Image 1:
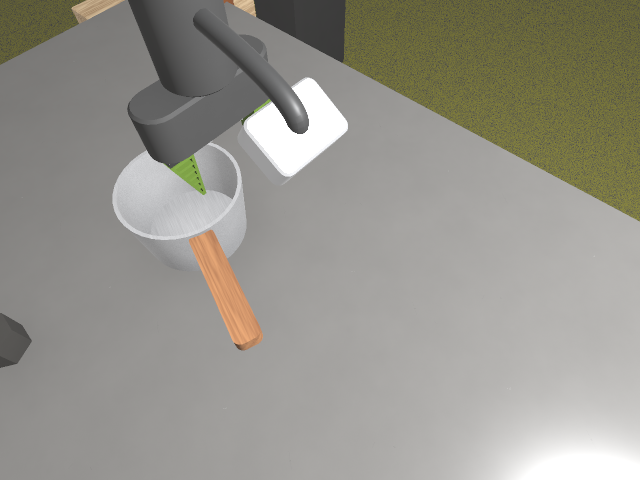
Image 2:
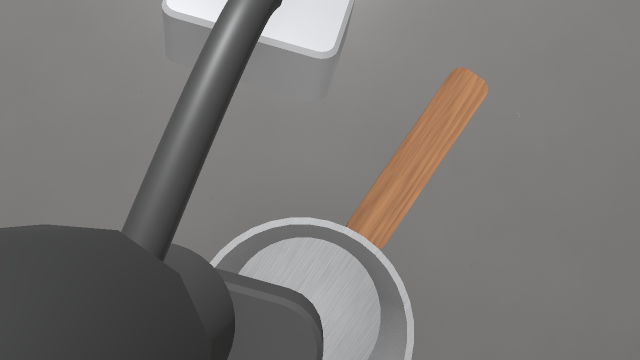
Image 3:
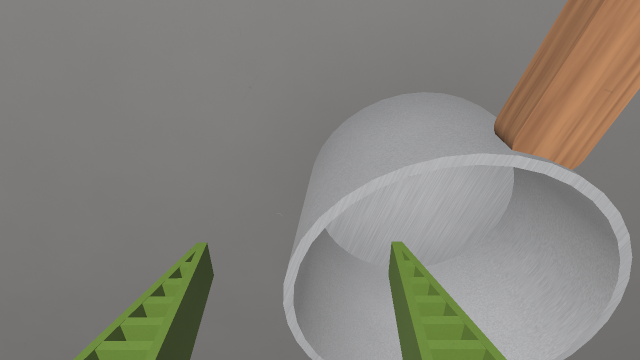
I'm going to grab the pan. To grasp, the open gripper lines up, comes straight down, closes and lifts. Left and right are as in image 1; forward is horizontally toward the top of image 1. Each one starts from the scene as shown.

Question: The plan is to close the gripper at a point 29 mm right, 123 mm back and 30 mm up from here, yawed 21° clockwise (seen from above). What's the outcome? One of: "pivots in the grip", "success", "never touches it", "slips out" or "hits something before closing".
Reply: never touches it

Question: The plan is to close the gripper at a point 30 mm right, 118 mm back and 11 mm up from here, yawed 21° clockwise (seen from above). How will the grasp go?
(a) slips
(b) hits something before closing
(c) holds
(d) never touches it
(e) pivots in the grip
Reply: e

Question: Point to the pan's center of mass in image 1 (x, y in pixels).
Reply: (192, 216)

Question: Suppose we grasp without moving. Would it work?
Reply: Yes

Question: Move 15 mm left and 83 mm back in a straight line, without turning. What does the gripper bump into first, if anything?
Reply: The pan

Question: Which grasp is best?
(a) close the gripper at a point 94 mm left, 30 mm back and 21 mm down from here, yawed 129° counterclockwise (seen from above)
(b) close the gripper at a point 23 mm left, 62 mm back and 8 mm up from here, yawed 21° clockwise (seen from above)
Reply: (a)

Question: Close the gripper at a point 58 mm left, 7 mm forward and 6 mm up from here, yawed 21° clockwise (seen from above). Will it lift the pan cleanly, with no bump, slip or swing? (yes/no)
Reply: no

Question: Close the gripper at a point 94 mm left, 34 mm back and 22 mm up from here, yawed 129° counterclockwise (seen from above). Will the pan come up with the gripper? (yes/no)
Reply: no

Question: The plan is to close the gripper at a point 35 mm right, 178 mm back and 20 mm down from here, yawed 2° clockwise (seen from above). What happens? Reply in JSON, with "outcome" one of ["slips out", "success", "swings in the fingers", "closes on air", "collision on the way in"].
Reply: {"outcome": "swings in the fingers"}
